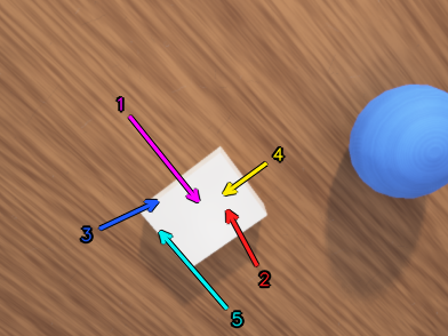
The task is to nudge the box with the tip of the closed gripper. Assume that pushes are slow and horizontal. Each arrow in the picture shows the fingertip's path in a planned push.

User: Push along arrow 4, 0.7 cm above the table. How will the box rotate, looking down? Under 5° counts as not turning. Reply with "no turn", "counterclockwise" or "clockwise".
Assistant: no turn
